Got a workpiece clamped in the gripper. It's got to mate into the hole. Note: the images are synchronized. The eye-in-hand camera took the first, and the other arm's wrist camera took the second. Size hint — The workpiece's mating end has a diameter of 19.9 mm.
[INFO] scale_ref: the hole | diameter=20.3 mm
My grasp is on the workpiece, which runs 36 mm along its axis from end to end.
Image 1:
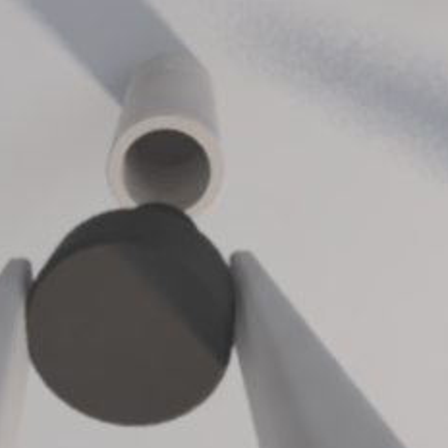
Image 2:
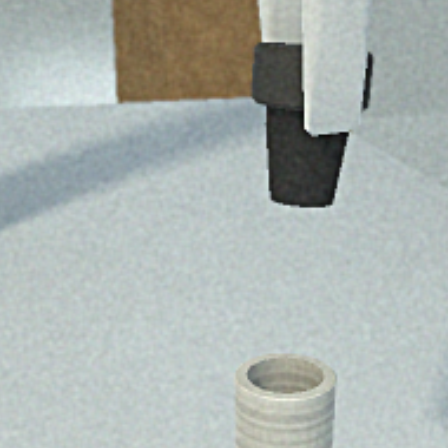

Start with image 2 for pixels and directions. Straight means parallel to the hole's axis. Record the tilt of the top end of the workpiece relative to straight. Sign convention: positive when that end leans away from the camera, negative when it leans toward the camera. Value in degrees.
6°

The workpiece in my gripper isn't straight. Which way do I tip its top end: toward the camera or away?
Toward the camera.

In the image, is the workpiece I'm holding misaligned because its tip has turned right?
No

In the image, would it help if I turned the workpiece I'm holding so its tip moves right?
Yes

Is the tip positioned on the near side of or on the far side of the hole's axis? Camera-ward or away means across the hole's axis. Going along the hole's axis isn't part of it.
far side

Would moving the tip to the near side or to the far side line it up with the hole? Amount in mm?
near side, 1.2 mm

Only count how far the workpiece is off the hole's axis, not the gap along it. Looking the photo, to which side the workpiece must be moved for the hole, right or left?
Left

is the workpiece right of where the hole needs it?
yes
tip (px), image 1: (156, 245)
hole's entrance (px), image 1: (165, 172)
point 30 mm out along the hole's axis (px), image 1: (162, 223)
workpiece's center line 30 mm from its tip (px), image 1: (131, 318)
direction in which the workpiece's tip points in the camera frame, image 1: [0.14, -0.36, 0.92]
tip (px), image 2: (301, 200)
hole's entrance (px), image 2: (285, 374)
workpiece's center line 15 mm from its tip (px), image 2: (306, 138)
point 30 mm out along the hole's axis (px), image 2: (288, 267)
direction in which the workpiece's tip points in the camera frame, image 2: [-0.08, 0.95, 0.31]
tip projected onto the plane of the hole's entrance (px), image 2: (295, 373)
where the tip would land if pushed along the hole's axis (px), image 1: (163, 160)

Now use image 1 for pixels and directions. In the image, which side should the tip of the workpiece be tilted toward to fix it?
Left

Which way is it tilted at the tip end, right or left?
right

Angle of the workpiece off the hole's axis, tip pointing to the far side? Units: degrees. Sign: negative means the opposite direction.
4

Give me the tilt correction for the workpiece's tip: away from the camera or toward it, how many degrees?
Toward the camera, 4°
